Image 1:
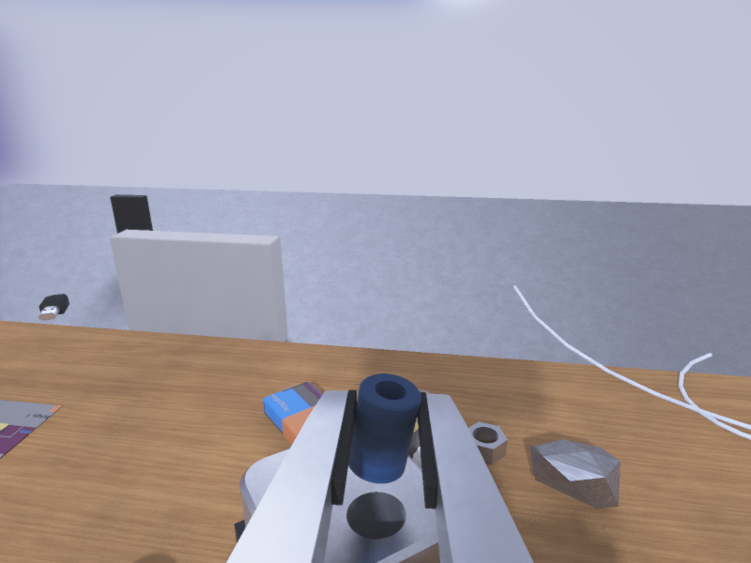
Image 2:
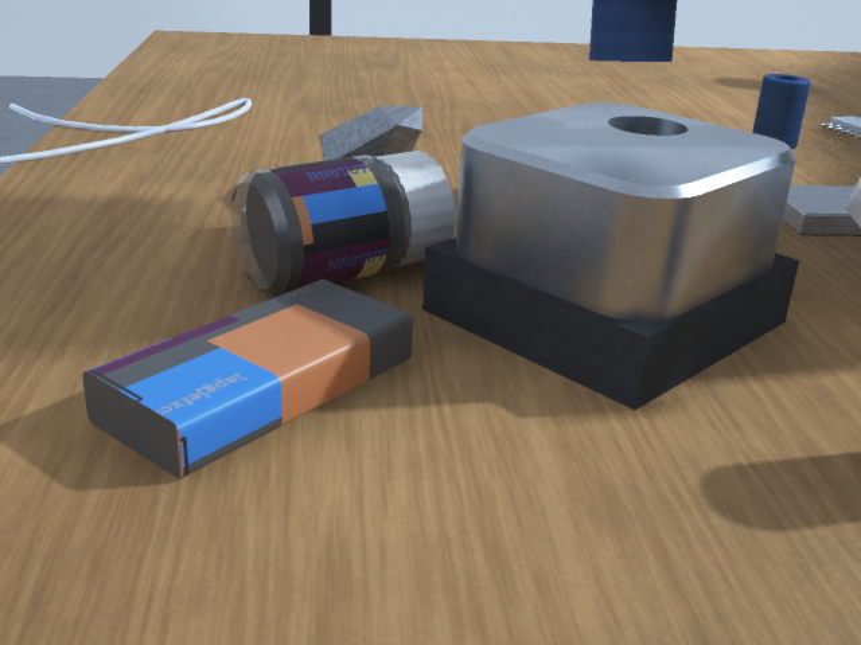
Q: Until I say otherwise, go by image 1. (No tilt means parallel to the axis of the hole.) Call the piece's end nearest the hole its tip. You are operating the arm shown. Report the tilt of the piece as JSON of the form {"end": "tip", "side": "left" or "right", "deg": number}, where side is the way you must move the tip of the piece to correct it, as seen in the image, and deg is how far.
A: {"end": "tip", "side": "right", "deg": 9}

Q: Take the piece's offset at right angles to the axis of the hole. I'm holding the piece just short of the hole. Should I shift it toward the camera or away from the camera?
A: I should shift it toward the camera.

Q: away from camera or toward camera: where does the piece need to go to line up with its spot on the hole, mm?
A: toward camera, 5.9 mm
